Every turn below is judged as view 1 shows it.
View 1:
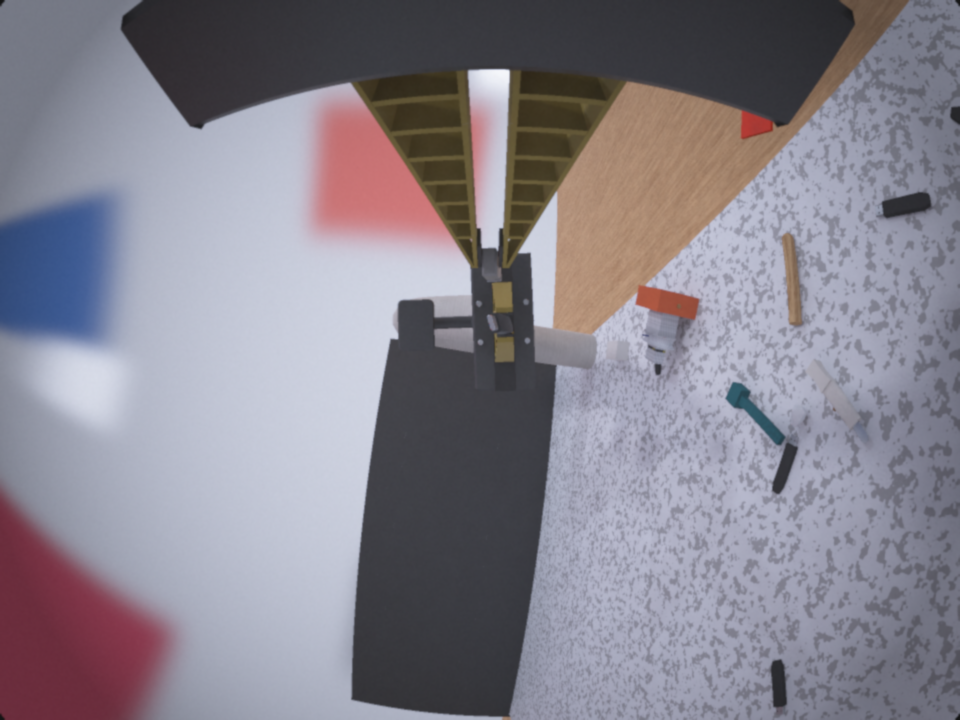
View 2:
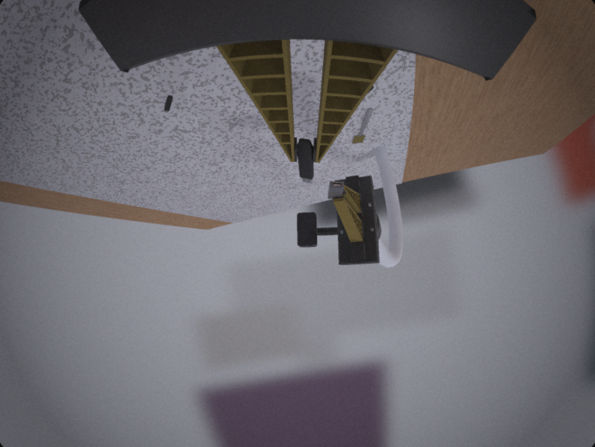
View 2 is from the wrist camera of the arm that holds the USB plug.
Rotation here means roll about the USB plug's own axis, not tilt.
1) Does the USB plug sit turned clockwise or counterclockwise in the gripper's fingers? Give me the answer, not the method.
counterclockwise
